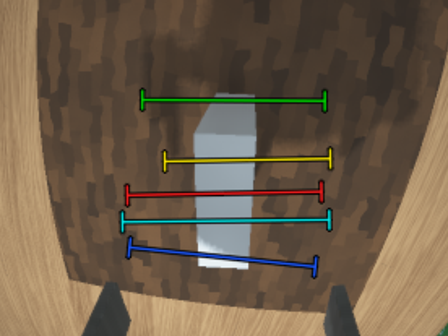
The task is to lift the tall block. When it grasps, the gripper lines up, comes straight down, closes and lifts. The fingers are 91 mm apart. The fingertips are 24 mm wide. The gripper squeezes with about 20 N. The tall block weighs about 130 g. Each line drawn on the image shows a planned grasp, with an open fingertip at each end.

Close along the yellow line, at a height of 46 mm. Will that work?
Yes
